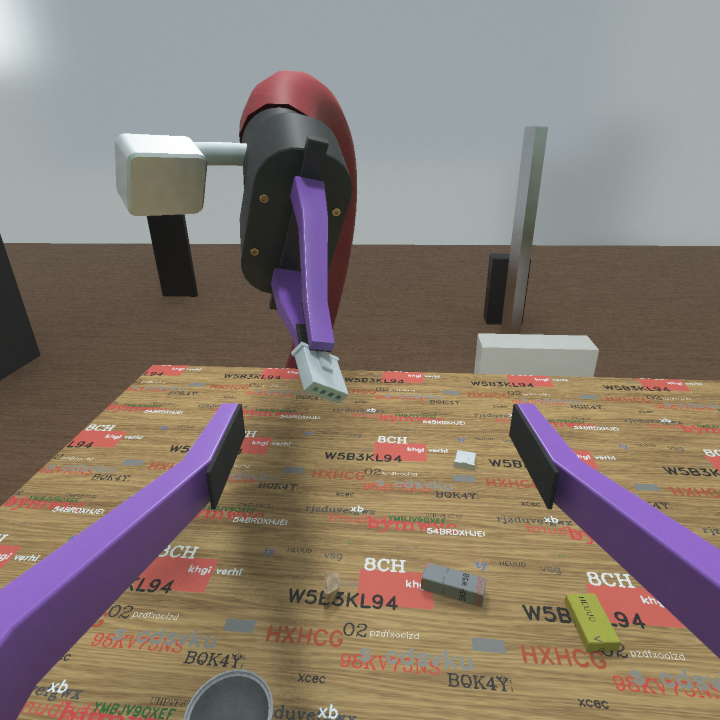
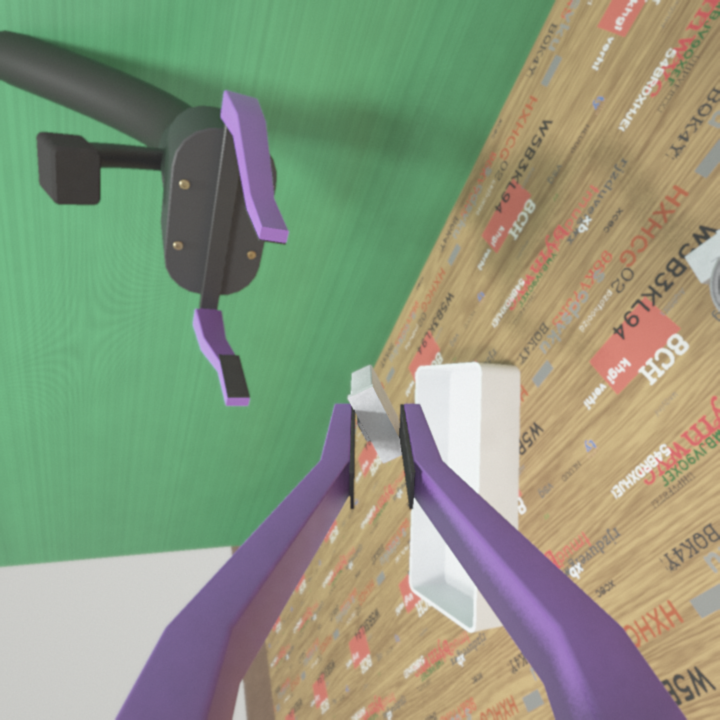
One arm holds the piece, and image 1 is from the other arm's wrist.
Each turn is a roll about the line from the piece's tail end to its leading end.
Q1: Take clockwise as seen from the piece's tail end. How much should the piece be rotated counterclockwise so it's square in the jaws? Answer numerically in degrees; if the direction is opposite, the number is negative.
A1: -26
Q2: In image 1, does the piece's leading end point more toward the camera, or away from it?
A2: Toward
